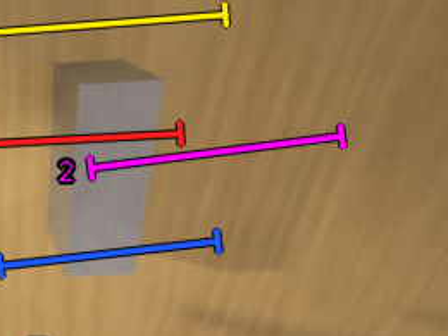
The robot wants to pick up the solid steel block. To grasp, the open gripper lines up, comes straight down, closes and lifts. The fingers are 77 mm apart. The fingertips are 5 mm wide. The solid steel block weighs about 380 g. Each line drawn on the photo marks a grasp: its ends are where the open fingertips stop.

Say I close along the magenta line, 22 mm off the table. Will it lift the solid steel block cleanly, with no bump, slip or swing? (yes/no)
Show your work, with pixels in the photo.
Open fingertips: (90, 168) and (341, 136)
Way in: a finger hits the solid steel block at (96, 189).
Answer: no
